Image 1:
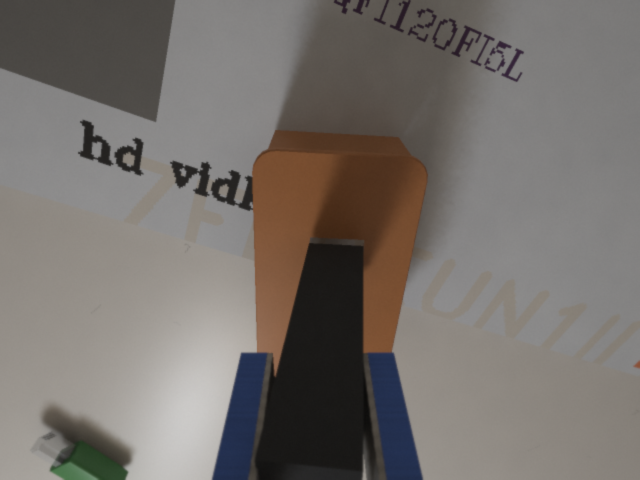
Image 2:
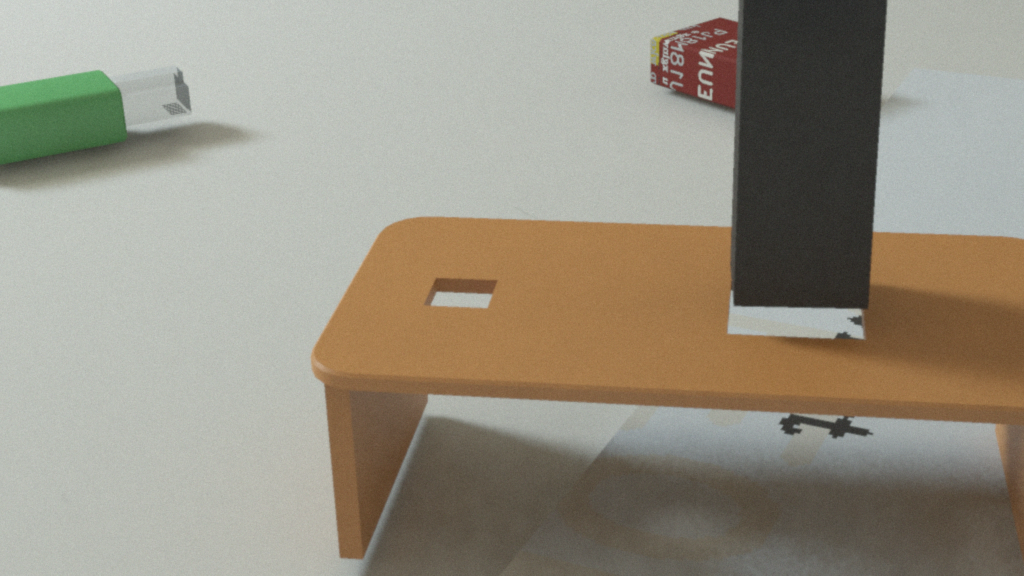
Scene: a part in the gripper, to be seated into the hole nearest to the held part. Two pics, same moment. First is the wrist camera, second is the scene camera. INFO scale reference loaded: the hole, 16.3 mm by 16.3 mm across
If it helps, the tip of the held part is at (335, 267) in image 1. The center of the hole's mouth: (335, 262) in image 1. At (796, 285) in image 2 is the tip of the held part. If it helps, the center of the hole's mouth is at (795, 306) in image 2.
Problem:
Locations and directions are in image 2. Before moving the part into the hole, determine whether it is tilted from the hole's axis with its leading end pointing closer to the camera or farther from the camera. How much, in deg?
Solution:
Closer, 6°
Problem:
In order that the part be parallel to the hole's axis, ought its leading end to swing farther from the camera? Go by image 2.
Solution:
Yes
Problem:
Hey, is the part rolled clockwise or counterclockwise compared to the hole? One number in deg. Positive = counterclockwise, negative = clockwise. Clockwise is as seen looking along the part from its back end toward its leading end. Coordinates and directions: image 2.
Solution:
3
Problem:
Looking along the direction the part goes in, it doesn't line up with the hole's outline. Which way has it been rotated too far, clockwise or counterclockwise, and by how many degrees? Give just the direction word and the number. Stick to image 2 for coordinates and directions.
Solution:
counterclockwise 3
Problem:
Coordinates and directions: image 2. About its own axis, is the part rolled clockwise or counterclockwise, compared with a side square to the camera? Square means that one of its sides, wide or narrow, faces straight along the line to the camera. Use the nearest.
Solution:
Counterclockwise
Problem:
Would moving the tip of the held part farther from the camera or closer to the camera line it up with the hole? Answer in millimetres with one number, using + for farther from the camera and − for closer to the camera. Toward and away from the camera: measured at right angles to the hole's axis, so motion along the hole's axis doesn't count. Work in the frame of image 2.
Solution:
0
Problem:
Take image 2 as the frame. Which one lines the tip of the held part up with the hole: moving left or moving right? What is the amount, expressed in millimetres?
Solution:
0 mm
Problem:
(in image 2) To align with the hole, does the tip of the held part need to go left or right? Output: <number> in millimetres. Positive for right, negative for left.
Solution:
0
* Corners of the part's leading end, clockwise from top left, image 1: (308, 243), (363, 245), (360, 290), (309, 287)
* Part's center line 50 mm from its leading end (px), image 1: (317, 417)
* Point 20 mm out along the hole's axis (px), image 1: (338, 304)
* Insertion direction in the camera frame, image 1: [0.00, -0.49, 0.87]
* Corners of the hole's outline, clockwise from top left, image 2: (731, 276), (861, 281), (865, 339), (726, 333)
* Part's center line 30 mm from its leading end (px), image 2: (807, 42)
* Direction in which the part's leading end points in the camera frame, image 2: [0.01, 0.94, 0.33]
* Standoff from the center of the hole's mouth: 3 mm
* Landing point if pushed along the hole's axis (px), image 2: (795, 306)
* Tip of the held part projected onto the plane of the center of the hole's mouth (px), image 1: (335, 262)
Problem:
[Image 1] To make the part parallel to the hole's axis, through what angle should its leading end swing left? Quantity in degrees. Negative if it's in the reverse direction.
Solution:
6
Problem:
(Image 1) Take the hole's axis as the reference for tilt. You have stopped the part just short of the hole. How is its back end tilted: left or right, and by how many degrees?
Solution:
Left, 6°
